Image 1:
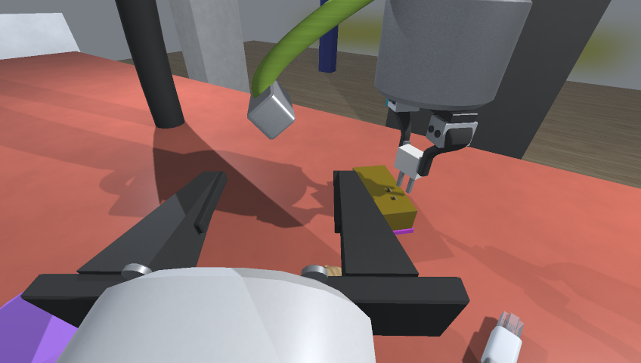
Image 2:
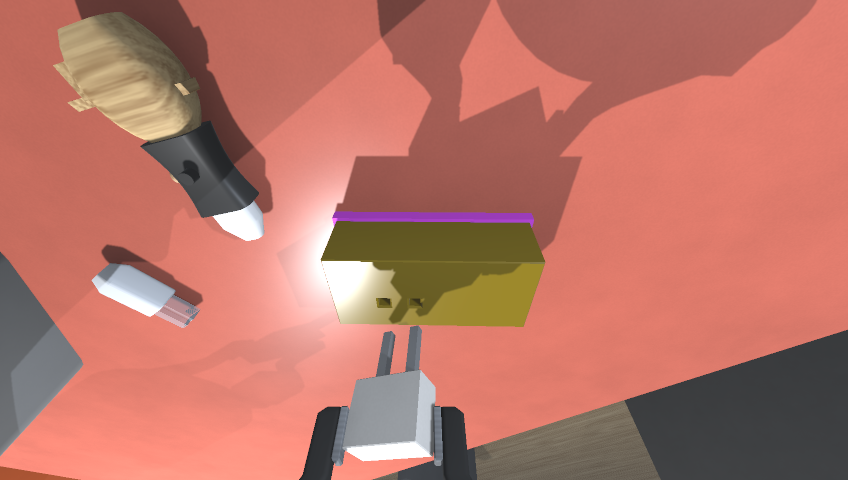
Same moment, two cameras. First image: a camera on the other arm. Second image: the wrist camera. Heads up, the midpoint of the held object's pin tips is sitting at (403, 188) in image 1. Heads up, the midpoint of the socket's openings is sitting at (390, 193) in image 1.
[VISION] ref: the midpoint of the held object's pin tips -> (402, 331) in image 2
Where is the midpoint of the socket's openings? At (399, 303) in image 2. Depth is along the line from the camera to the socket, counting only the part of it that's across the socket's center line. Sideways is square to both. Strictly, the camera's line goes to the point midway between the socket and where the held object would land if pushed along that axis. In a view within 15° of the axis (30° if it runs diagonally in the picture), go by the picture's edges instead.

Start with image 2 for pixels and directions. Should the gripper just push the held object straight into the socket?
No. Tilt the held object's rear end 2 degrees right, pivoting on its leading end. Twist it 24 degrees clockwise, as seen from its rear end. Shift the held object 2 mm left and 12 mm closer to the camera. Then slide it straight in.
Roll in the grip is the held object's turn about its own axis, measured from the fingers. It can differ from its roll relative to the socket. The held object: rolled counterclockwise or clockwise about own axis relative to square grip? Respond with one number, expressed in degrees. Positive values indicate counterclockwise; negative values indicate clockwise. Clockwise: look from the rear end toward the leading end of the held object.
24
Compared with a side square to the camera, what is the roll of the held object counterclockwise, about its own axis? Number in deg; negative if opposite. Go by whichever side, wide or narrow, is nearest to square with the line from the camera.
31
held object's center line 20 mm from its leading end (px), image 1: (408, 171)
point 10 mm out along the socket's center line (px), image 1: (392, 185)
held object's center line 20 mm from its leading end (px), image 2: (396, 380)
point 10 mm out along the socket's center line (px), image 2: (397, 325)
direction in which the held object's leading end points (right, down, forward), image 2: [0.06, -0.63, 0.77]
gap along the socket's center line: 4 mm
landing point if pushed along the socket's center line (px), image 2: (403, 322)
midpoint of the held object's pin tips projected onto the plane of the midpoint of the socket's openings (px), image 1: (402, 192)
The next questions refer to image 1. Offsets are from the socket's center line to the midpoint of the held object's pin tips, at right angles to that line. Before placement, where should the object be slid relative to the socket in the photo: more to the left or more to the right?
It should be slid more to the left.
